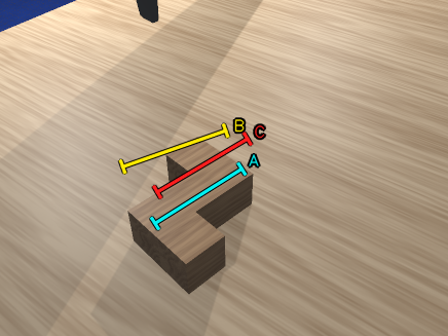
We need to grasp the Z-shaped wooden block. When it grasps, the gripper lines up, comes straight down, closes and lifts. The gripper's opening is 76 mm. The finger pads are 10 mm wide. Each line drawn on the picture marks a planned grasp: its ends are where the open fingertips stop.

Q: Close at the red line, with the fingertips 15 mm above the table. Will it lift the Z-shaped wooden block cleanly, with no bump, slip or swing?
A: Yes.
